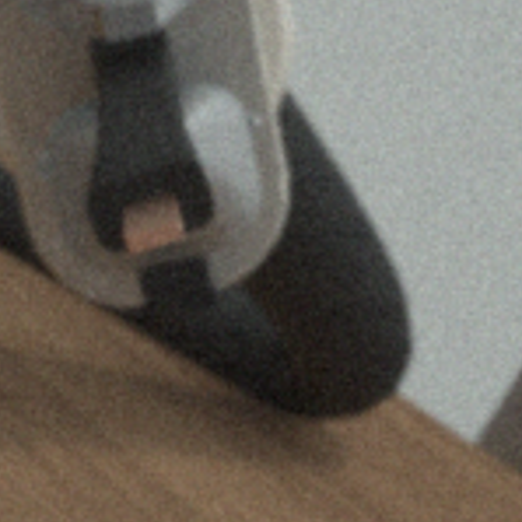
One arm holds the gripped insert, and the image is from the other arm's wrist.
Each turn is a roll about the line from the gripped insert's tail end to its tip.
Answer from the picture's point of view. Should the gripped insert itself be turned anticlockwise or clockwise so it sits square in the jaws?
clockwise
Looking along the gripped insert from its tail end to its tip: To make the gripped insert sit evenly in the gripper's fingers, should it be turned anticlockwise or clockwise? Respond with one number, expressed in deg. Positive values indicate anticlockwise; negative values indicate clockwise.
7
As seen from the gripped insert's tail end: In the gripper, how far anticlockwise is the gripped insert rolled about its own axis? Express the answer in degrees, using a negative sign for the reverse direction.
-7
